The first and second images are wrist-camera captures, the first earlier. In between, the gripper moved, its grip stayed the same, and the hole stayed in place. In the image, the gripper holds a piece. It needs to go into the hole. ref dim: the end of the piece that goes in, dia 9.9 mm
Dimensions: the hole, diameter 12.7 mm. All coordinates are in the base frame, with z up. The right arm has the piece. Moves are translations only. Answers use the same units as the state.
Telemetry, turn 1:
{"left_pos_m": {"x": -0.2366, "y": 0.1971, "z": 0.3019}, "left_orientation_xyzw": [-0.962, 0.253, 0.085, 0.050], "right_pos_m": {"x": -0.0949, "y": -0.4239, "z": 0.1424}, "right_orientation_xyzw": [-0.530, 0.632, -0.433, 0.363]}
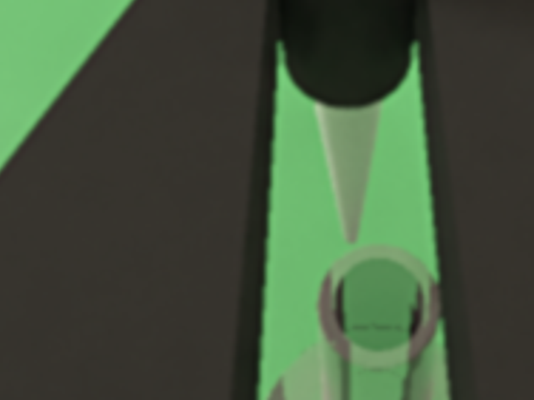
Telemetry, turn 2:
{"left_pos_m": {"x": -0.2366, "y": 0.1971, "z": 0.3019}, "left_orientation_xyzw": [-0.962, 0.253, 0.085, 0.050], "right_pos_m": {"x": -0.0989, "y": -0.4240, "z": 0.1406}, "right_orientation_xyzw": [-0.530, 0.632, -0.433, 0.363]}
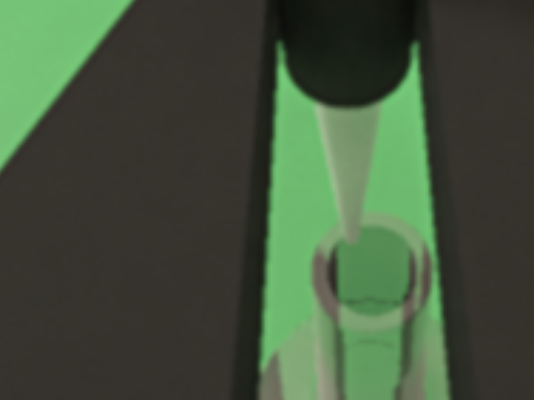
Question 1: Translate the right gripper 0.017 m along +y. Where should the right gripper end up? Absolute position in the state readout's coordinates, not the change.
{"x": -0.0989, "y": -0.4070, "z": 0.1406}
